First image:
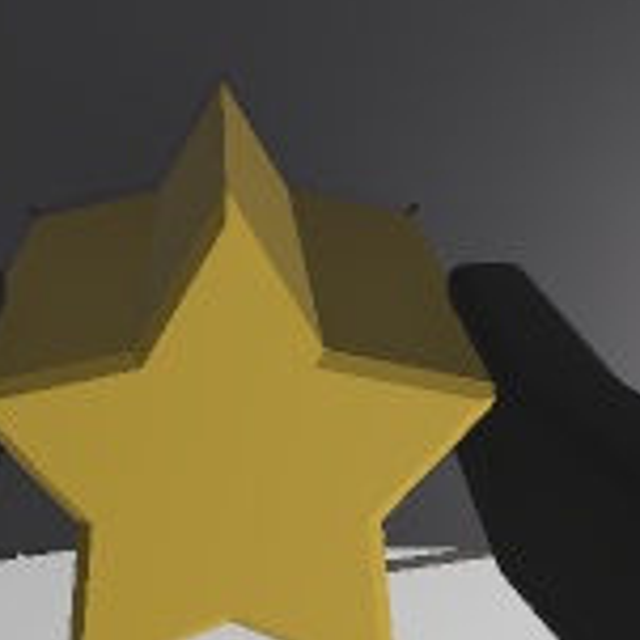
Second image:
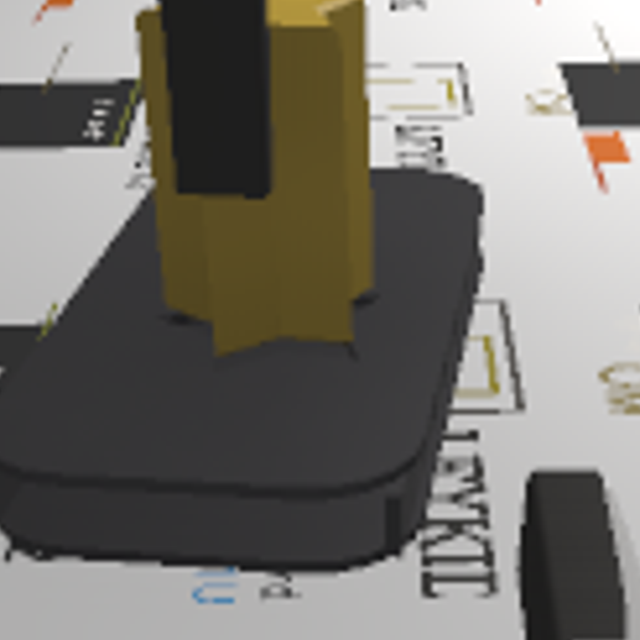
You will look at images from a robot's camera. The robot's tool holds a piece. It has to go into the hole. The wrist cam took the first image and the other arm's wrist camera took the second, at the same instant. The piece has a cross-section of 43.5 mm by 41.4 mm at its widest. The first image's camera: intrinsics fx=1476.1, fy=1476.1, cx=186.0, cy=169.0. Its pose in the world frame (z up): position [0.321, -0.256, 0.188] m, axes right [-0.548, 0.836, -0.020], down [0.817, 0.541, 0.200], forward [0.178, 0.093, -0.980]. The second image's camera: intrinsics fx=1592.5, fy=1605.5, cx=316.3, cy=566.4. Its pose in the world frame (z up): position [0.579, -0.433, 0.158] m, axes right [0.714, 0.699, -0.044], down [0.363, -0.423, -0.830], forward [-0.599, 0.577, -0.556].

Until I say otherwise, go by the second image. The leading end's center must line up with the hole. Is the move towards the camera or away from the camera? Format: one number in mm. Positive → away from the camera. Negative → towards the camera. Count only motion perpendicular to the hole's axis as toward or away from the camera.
-0.2
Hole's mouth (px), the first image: [223, 268]
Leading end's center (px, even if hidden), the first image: [224, 272]
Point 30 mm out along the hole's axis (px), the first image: [224, 348]
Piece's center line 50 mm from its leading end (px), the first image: [228, 428]
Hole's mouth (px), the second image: [274, 322]
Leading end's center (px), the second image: [274, 314]
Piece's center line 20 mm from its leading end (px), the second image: [268, 221]
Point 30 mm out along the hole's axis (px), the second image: [265, 180]
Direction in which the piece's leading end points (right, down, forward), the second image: [0.05, 0.83, 0.55]
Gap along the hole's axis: 1.7 mm
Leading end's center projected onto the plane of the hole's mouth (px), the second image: [274, 322]
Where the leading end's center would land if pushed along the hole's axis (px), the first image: [224, 268]
